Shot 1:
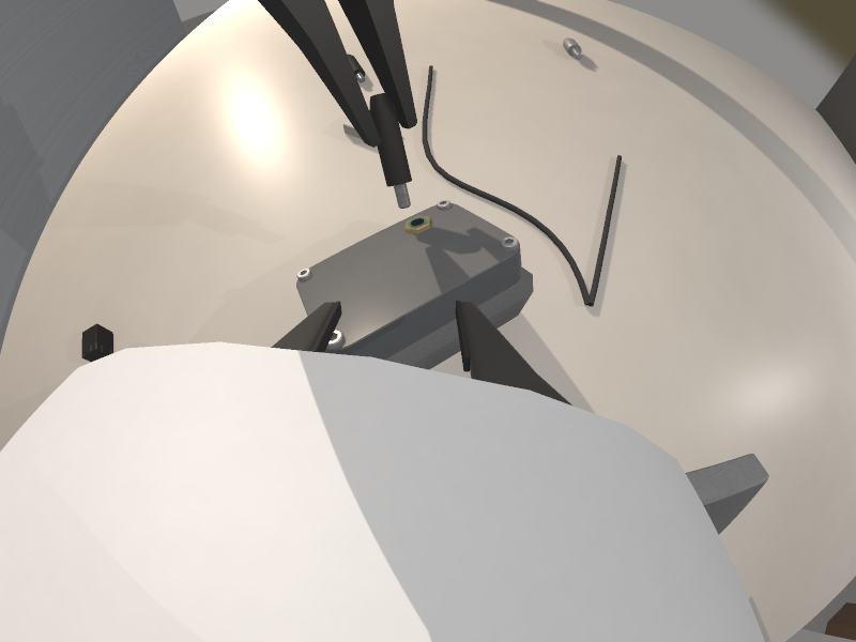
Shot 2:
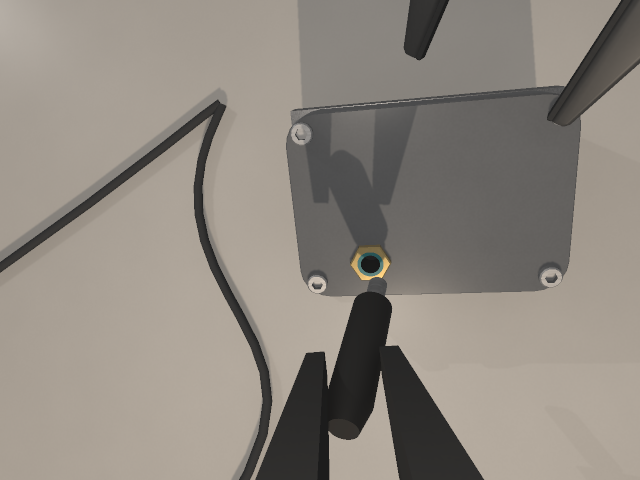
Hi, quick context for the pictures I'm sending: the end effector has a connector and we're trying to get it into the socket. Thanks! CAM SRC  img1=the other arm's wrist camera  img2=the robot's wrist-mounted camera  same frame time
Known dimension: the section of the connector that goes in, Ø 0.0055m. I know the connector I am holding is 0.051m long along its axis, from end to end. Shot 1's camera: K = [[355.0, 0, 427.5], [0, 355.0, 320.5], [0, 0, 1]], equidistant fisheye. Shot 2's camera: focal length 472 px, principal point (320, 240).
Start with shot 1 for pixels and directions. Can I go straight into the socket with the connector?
No. Swing the connector's tail end 3° left and 15° toward the camera, pivoting on its tip. Move the connector 3 mm right and 2 mm toward the camera. Then push it straight in.
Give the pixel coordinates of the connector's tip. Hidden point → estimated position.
(405, 207)
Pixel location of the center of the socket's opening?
(417, 222)
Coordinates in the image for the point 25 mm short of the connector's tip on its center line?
(392, 152)
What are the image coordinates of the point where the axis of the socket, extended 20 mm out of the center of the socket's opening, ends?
(405, 181)
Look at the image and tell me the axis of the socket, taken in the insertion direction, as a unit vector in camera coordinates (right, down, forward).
[0.23, 0.69, 0.69]
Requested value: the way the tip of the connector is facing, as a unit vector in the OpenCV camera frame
[0.20, 0.86, 0.47]
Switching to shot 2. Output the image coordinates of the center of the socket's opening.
(370, 264)
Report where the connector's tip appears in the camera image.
(378, 282)
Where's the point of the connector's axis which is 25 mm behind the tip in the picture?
(363, 342)
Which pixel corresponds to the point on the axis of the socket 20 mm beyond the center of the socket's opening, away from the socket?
(367, 292)
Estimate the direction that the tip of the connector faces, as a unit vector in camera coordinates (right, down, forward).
[0.25, -0.55, 0.80]
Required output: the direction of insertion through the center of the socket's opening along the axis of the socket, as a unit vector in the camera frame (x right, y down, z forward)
[0.13, -0.34, 0.93]
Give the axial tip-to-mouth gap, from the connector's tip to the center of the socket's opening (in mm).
8 mm
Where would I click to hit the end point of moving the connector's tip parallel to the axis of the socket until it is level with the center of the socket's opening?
(378, 272)
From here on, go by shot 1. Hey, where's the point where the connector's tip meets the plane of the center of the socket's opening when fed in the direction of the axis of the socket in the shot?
(409, 222)
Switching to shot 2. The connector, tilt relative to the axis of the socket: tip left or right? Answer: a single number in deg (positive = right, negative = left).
7
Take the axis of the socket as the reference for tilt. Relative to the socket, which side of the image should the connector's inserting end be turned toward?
Left
